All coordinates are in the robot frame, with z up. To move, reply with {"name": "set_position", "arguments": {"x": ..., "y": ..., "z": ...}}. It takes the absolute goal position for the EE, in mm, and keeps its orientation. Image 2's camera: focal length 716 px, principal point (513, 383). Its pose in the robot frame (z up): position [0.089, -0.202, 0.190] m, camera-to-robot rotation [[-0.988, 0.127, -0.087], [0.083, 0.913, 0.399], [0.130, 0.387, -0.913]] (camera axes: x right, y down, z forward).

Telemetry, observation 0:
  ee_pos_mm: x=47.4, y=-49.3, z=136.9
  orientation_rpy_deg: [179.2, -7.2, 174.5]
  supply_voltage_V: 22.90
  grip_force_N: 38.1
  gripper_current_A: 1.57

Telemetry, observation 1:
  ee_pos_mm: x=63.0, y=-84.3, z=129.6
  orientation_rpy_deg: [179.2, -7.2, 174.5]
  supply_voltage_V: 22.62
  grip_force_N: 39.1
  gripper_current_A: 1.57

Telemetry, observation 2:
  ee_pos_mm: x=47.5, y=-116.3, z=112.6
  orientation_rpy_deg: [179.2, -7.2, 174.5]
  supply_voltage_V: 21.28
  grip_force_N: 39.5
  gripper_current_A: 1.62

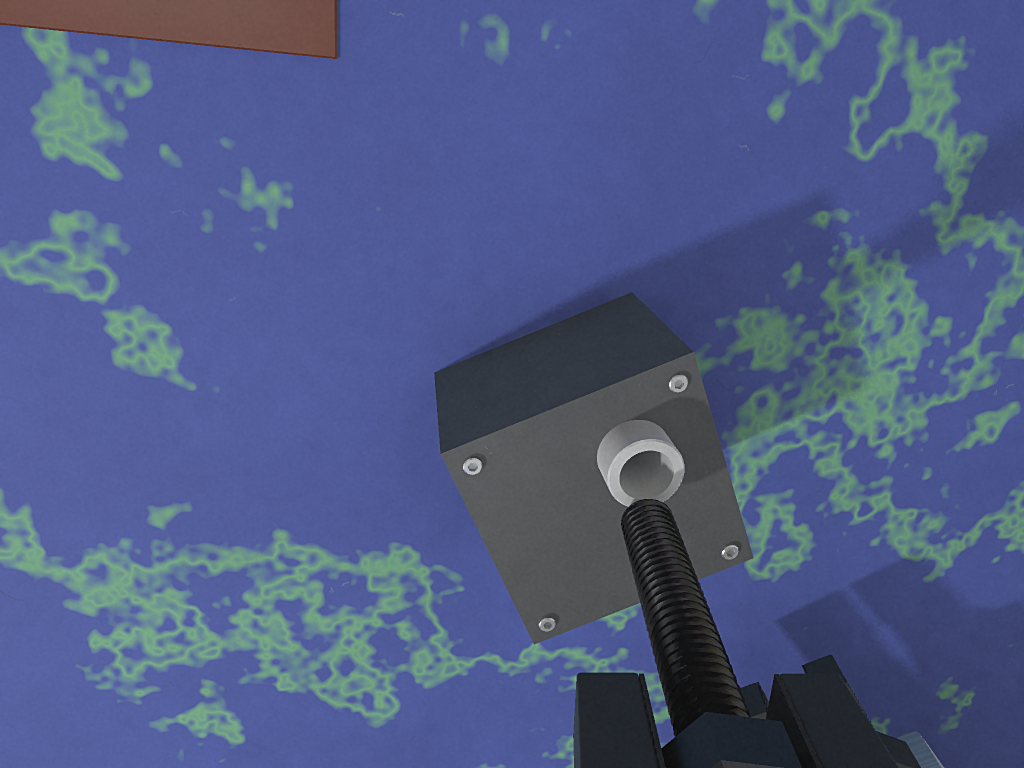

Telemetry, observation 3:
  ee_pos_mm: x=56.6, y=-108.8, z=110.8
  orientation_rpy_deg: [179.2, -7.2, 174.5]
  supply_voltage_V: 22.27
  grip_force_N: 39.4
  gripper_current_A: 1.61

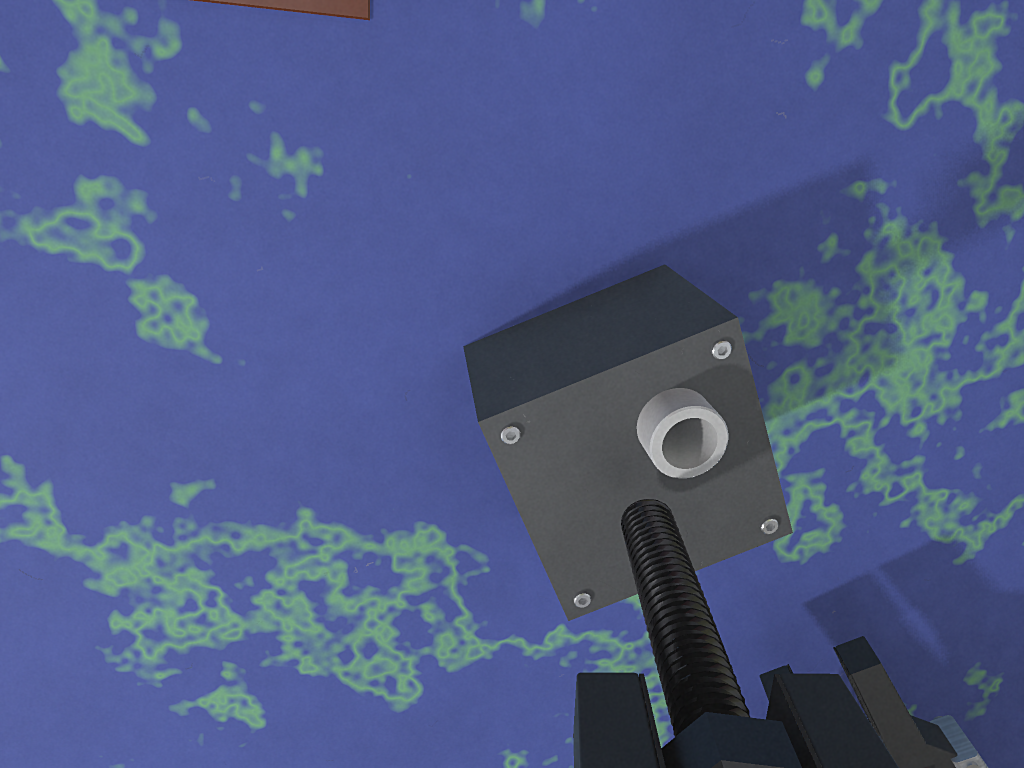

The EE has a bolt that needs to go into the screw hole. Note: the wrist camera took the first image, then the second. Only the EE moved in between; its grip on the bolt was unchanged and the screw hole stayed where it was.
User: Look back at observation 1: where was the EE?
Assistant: x=63.0, y=-84.3, z=129.6
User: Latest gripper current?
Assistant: 1.61 A
